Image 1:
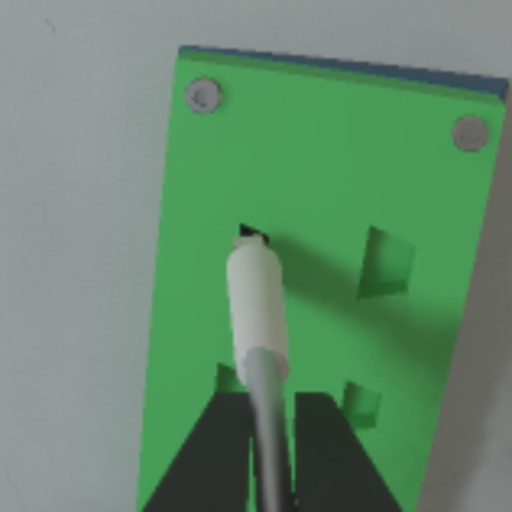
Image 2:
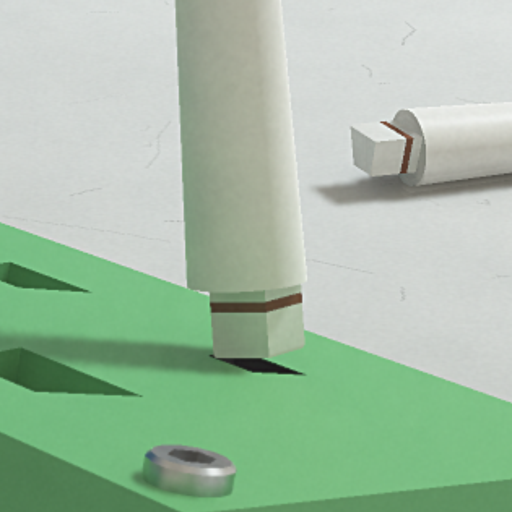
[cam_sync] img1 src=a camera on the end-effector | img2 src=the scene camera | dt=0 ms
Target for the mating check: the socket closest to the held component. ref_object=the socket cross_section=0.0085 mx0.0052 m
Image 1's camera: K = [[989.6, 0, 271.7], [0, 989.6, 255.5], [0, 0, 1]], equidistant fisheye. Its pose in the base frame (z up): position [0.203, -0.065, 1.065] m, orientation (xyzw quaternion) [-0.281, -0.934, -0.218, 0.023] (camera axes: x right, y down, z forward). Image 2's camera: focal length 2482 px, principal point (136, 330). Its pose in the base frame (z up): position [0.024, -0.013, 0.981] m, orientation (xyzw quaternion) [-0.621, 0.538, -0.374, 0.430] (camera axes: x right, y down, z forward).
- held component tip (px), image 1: (252, 249)
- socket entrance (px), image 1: (252, 247)
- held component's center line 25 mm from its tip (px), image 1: (260, 338)
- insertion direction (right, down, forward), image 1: [0.05, -0.37, 0.93]
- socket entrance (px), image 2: (251, 363)
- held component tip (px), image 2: (251, 353)
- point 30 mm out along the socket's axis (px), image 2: (314, 12)
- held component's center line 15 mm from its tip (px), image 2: (239, 177)
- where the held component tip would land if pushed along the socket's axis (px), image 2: (249, 362)
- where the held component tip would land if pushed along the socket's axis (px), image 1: (252, 247)
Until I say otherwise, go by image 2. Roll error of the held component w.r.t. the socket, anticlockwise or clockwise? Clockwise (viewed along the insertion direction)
anticlockwise
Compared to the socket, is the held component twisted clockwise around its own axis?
no
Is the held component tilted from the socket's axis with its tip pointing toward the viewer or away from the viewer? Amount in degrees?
toward, 1 degree
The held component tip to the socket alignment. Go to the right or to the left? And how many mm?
right, 0.1 mm
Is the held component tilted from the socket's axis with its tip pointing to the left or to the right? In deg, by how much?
right, 14 degrees
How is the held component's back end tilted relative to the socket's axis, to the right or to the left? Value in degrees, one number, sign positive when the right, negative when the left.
-14
